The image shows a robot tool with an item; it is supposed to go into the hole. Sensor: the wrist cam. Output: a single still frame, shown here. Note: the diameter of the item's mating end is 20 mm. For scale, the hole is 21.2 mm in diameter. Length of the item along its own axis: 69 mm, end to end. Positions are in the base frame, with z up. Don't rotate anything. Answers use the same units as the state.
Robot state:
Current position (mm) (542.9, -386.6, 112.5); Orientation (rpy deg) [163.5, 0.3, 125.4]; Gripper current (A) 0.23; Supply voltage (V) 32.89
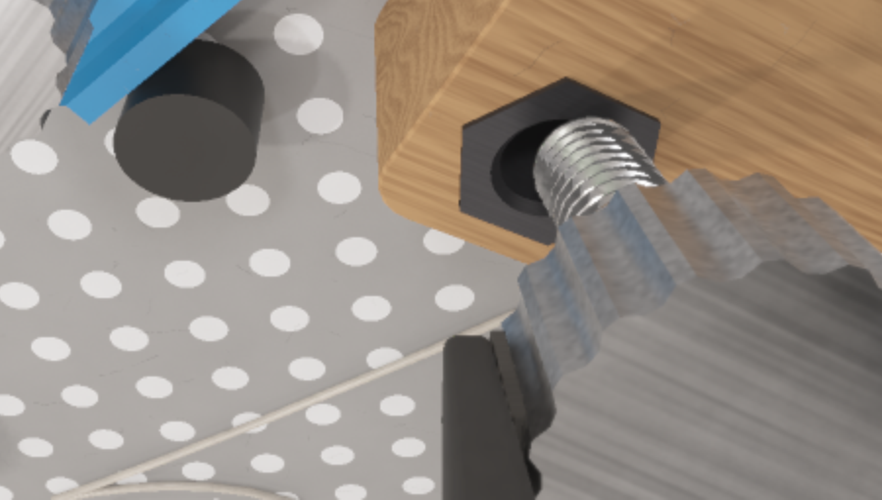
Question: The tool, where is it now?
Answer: (542.9, -386.6, 112.5)
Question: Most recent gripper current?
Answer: 0.23 A
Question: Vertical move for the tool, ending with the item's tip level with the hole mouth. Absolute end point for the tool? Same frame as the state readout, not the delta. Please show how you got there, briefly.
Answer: Now at (542.9, -386.6, 112.5)
Move by (0.0, 0.0, -5.7)
x: 542.9 + 0.0 = 542.9
y: -386.6 + 0.0 = -386.6
z: 112.5 - 5.7 = 106.8
=> (542.9, -386.6, 106.8)
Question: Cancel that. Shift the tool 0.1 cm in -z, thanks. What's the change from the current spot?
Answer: (0.0, 0.0, -1.0)
